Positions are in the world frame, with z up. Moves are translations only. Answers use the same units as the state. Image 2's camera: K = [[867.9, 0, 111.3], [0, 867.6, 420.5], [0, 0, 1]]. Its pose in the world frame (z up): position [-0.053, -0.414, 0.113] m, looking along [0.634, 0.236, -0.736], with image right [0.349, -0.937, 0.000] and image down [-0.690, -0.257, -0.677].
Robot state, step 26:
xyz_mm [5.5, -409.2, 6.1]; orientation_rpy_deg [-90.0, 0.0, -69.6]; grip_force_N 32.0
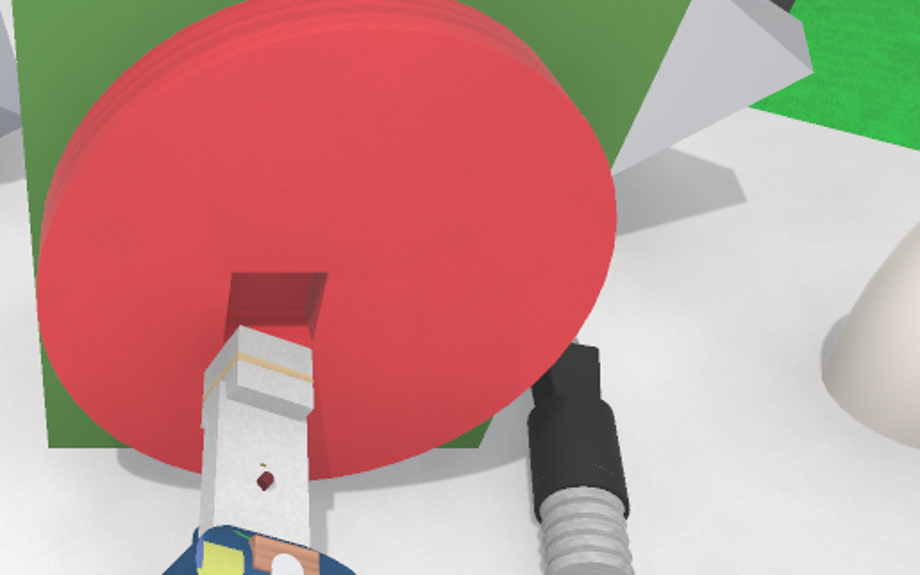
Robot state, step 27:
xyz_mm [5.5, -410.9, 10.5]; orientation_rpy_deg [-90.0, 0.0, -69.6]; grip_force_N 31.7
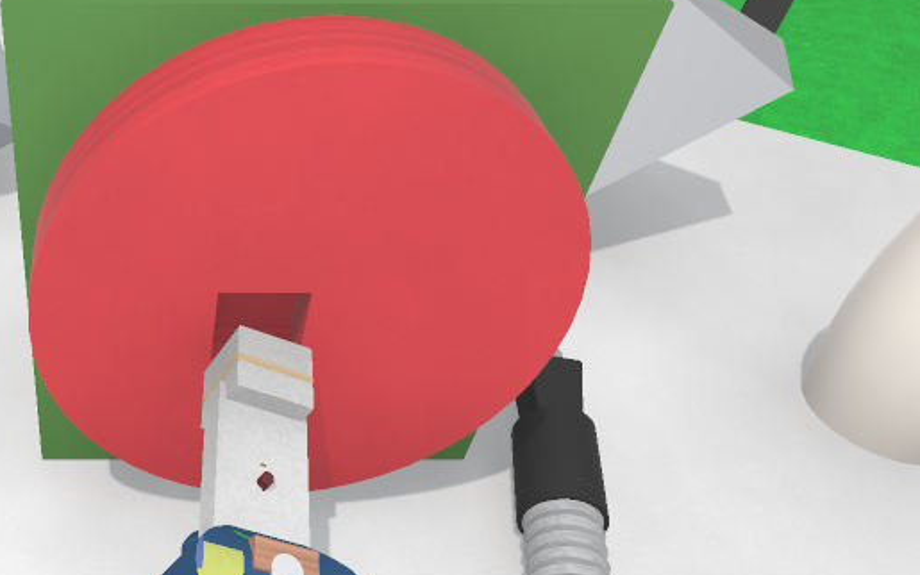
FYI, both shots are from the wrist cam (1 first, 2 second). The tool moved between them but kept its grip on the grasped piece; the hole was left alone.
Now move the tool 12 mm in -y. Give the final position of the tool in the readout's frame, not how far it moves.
[5.5, -422.9, 10.5]
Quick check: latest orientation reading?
[-90.0, 0.0, -69.6]
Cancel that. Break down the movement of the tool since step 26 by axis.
[0.0, -1.7, 4.4]
